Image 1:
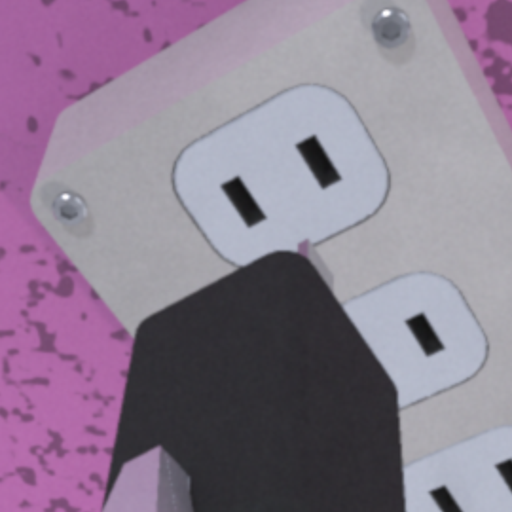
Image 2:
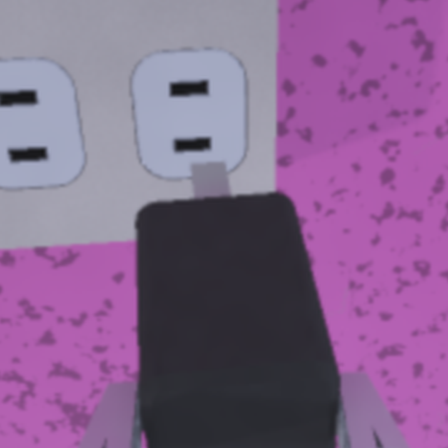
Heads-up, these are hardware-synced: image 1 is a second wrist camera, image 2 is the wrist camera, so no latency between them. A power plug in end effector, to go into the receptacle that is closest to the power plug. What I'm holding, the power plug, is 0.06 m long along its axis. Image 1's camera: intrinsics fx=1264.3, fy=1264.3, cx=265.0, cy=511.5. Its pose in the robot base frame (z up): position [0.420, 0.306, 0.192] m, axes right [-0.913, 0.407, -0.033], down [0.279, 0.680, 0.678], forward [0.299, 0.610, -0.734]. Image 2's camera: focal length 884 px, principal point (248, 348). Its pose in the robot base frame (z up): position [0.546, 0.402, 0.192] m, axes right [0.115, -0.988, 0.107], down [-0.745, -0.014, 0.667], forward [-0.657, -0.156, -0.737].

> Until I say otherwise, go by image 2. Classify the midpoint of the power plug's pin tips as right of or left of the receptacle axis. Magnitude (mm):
right, 2 mm
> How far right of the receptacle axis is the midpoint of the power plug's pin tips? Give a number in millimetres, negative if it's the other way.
2
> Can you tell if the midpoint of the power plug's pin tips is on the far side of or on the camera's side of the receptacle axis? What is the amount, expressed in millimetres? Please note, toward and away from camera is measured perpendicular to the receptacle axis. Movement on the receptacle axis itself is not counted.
far side, 1 mm
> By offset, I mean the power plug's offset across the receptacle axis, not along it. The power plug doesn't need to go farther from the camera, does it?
No, it doesn't.
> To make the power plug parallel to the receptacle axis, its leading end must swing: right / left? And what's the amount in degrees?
0.0 deg
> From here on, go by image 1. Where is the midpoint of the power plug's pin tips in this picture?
(272, 280)
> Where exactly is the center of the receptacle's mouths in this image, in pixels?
(280, 182)
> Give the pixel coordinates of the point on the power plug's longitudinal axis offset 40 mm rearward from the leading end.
(261, 488)
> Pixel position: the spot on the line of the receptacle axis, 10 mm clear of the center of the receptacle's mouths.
(279, 217)
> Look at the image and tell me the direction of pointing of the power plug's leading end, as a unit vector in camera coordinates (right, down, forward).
[0.03, -0.68, 0.73]
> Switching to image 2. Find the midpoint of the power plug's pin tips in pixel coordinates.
(209, 195)
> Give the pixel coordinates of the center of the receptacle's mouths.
(190, 117)
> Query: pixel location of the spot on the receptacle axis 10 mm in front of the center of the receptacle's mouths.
(193, 141)
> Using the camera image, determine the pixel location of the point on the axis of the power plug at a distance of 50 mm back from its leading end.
(235, 384)
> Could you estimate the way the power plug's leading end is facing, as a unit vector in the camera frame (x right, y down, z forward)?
[-0.11, -0.67, 0.74]
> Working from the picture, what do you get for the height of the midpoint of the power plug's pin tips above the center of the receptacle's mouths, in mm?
29 mm
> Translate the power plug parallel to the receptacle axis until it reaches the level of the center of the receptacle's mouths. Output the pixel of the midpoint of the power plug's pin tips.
(199, 119)
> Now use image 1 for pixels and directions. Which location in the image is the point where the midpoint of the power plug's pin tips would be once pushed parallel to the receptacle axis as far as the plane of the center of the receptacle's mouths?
(278, 171)
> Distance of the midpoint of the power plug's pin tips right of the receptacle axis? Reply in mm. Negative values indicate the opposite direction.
0
